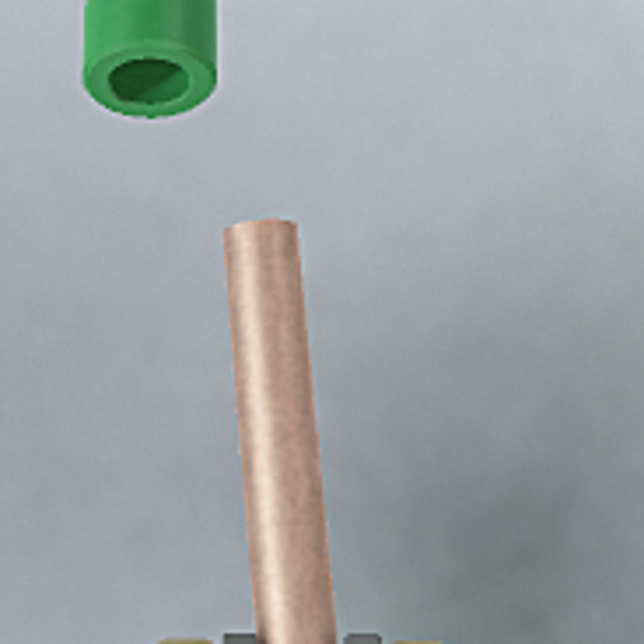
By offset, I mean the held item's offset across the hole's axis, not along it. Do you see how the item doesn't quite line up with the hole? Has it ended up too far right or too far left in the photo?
It's ended up too far right.
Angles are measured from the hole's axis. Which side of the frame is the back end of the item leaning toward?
Right
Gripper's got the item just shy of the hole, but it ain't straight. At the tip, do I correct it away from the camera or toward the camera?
Away
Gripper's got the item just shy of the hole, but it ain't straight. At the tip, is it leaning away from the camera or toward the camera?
Toward
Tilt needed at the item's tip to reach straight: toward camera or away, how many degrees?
Away, 16°
